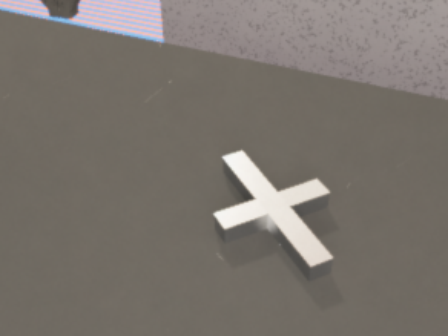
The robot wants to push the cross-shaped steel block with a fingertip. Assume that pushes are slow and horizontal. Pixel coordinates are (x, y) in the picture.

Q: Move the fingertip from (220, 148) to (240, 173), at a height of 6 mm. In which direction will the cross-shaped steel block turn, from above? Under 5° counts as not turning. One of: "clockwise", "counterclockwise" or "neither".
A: neither
